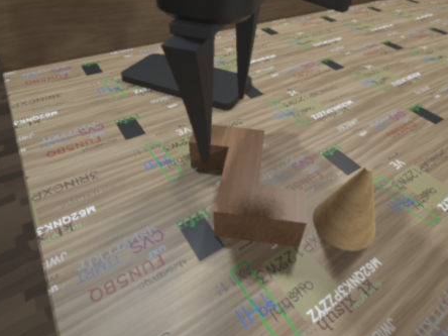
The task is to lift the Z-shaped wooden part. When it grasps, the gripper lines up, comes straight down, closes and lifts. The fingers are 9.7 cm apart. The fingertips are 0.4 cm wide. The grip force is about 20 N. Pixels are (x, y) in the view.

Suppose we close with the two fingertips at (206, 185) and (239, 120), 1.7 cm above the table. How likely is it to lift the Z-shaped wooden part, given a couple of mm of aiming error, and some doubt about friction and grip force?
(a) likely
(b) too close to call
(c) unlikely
a
